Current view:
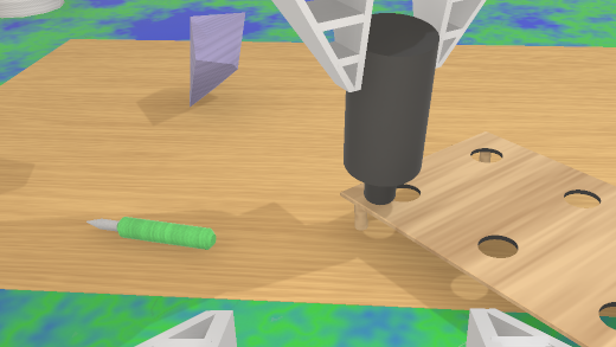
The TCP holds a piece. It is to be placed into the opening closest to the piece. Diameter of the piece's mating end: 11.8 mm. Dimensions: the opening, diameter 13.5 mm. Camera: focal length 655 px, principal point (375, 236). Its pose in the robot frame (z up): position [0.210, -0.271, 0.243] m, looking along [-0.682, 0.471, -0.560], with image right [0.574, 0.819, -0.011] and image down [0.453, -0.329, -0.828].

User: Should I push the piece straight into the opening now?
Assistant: Not yet. Swing the piece's top 4° left and 10° away from the camera, pivoting on its bottom. Move the piece 9 mm right and 5 mm away from the camera. Then guide it straight in.
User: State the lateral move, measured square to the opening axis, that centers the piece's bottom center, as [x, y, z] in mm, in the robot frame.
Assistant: [1.1, 10.2, 0.0]
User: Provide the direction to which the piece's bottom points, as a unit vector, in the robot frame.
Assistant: [-0.19, 0.04, -0.98]
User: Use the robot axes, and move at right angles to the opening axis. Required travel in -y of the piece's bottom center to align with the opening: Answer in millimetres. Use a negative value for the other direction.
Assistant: -10
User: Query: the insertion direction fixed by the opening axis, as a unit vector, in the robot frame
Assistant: [0.00, 0.00, -1.00]
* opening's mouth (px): (403, 192)
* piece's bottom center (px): (379, 195)
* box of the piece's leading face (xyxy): [364, 185, 394, 205]
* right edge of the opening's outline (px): (420, 192)
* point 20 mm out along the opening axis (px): (403, 145)
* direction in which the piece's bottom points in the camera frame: [-0.06, 0.72, 0.69]
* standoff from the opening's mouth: 2 mm
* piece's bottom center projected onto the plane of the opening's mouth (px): (379, 199)
